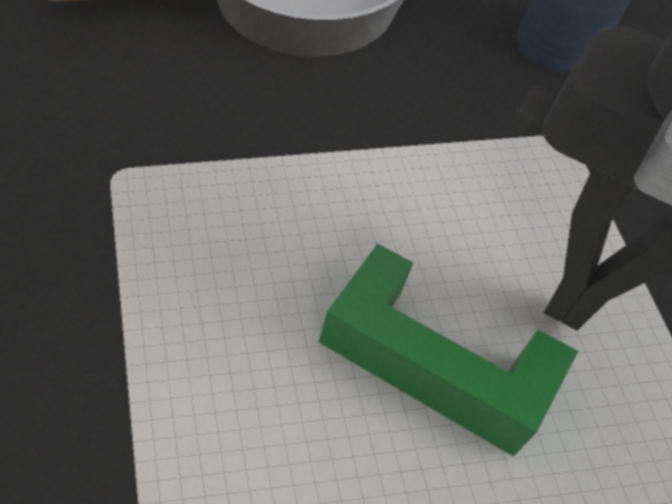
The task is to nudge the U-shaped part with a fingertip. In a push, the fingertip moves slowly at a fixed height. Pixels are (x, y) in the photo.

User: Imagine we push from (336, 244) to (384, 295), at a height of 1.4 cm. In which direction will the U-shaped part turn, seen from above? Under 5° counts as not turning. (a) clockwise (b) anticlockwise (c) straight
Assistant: c
